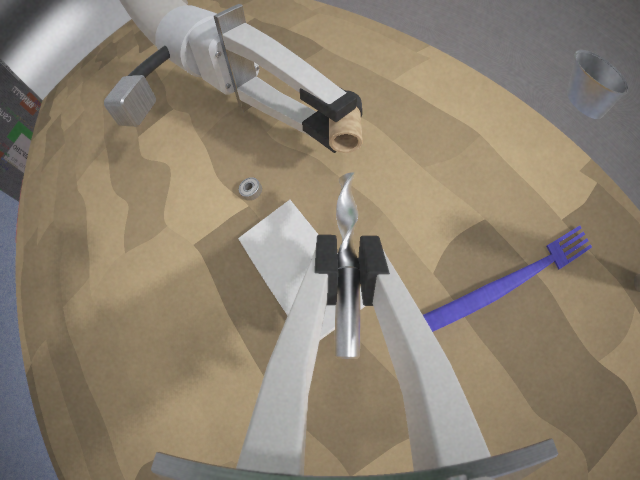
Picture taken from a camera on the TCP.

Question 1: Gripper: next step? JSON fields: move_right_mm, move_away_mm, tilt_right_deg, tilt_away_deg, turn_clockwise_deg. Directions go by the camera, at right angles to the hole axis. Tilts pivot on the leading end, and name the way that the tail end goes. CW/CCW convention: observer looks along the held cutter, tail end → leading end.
{"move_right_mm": 0.0, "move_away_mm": 0.0, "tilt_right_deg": 0, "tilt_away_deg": 0, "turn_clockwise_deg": 0}
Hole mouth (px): (345, 143)
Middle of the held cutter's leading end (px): (346, 176)
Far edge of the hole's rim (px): (345, 150)
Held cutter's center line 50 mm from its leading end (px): (347, 262)
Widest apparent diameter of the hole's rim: 25 px
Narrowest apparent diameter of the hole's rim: 16 px
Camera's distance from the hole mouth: 18.4 cm
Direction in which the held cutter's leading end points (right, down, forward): [0.03, -0.93, 0.36]
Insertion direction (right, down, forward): [0.03, -0.93, 0.36]
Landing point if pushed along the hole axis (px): (345, 143)
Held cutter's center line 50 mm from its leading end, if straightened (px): (347, 262)
